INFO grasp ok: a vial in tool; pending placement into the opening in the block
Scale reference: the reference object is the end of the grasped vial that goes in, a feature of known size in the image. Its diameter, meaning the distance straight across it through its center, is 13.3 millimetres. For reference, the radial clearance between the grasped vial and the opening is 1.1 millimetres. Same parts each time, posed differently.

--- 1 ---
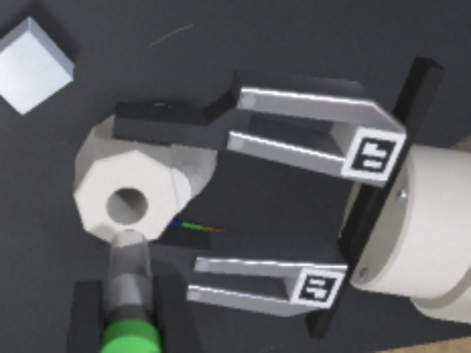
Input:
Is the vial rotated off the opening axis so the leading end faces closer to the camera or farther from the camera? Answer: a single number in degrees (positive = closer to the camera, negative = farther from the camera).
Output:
-9

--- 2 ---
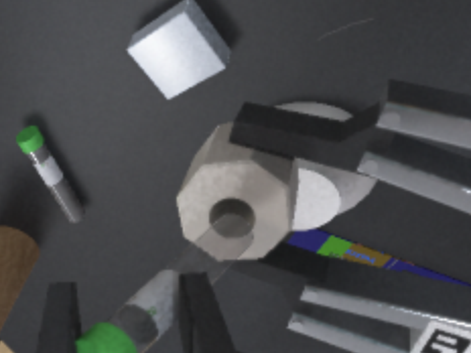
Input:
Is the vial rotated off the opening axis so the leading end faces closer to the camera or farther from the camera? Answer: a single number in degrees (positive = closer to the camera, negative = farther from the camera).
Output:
4

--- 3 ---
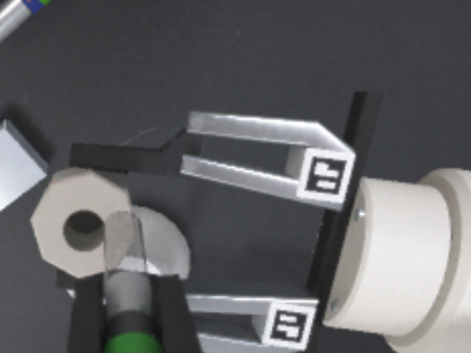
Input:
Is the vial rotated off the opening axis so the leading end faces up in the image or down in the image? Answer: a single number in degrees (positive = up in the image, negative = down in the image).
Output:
19

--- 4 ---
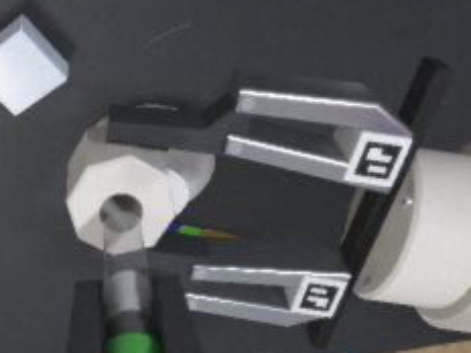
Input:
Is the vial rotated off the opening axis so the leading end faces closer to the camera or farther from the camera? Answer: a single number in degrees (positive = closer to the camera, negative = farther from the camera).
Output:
0

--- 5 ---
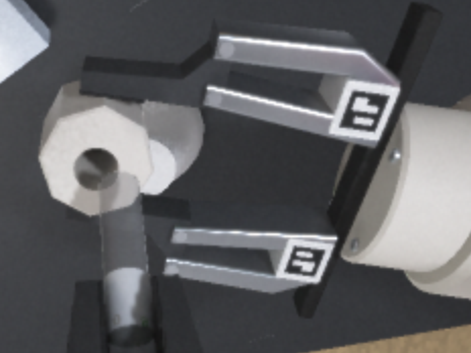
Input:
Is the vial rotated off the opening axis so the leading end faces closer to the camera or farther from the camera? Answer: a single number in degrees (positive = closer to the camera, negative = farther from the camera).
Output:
22

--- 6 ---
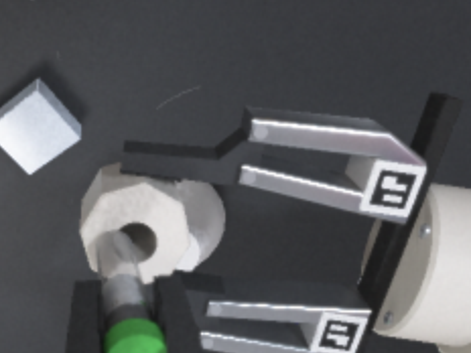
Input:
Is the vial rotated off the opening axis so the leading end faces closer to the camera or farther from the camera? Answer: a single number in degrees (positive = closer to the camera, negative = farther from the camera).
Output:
0

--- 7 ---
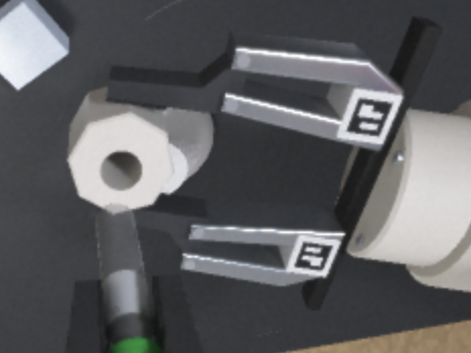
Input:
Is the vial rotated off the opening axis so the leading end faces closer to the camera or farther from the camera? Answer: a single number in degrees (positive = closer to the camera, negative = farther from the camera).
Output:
4

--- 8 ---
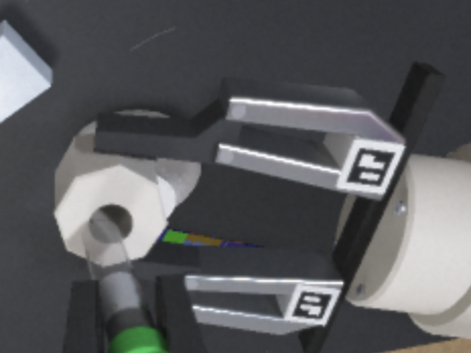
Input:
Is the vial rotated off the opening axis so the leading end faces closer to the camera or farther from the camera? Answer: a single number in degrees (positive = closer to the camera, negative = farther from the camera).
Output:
-3
